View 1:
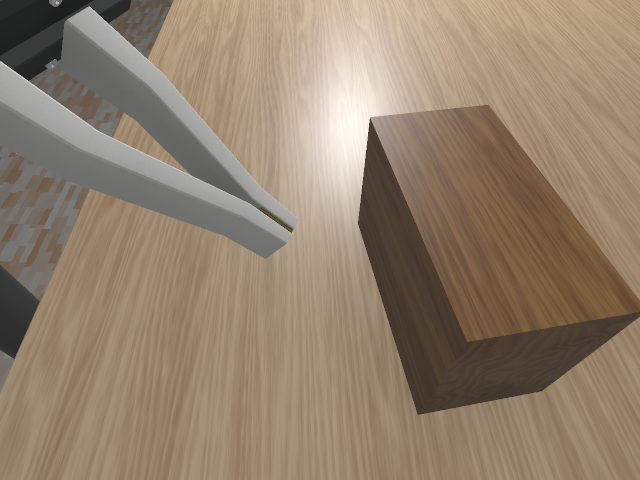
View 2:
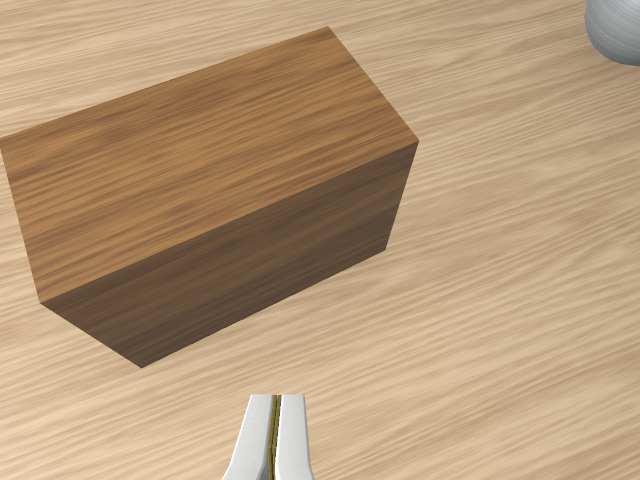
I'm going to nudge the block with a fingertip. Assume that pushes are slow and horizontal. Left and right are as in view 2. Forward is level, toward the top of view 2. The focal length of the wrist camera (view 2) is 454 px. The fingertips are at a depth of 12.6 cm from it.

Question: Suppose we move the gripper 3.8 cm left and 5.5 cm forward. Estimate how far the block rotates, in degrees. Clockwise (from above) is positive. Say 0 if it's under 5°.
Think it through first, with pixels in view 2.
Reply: The push goes from (278, 420) to (170, 242).
In view 2, it goes mostly up.
The center of mass is at (230, 205). Projected to the push's height, it's at (227, 195).
The push's line passes left of the center of mass.
Pushing up, left of the center of mass, turns it clockwise.
Answer: 23

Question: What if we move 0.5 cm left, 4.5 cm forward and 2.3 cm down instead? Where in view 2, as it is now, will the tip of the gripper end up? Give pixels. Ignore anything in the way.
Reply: (274, 297)

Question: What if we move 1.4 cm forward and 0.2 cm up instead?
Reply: (280, 368)
